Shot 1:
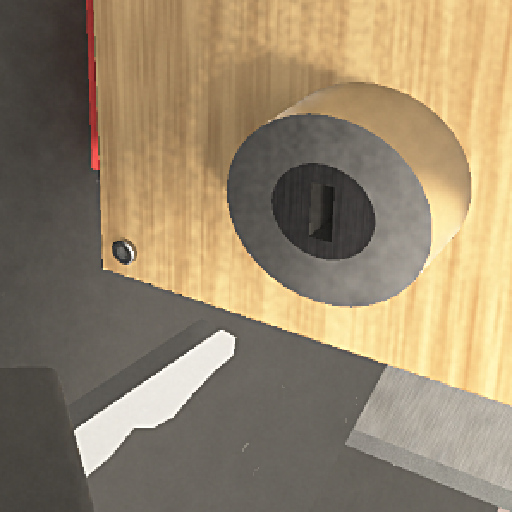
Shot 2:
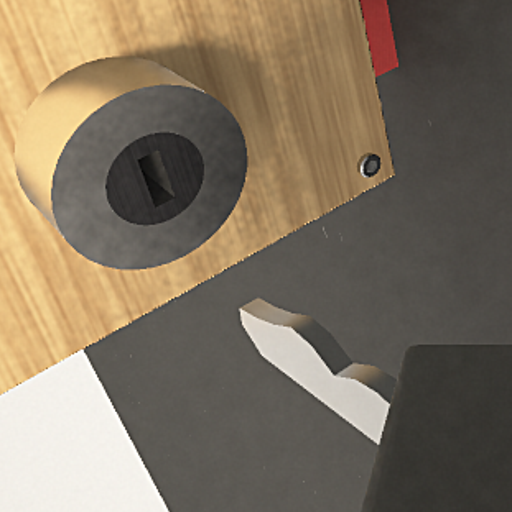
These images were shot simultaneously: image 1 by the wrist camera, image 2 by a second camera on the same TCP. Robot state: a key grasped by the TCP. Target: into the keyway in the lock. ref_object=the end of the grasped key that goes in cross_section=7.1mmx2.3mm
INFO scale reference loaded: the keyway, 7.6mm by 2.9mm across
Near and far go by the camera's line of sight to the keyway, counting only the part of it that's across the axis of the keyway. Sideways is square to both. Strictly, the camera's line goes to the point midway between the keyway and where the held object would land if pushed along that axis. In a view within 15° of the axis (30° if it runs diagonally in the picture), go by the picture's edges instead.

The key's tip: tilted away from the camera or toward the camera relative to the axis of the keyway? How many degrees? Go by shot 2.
3° toward

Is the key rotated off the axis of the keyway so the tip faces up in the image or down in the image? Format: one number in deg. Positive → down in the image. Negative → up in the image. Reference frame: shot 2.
4

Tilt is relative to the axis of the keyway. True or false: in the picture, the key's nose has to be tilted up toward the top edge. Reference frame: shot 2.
True
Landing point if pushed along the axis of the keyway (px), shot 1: (358, 218)
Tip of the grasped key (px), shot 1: (224, 341)

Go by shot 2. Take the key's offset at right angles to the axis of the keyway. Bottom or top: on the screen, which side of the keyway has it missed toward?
bottom
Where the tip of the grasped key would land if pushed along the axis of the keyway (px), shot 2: (124, 196)
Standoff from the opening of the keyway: 0.033 m
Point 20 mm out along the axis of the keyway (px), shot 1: (244, 277)
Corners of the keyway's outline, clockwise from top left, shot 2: (137, 159), (158, 150), (175, 197), (155, 207)
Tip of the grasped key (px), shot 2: (250, 311)
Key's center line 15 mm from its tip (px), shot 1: (128, 407)
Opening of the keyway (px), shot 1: (321, 212)
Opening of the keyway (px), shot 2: (156, 179)
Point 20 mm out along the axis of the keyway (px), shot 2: (229, 239)

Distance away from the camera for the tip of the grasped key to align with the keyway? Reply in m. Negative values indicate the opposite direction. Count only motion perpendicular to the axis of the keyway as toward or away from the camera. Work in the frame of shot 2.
0.002

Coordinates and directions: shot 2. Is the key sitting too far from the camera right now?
No

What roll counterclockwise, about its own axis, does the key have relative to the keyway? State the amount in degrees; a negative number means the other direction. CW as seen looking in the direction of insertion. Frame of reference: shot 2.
-7

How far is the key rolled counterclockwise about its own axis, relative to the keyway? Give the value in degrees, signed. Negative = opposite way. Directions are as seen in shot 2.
-7
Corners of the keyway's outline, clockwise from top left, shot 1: (311, 181), (334, 187), (331, 242), (309, 236)

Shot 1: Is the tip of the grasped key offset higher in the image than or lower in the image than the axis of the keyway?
Lower

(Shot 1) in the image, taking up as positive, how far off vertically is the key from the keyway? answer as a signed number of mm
-3 mm
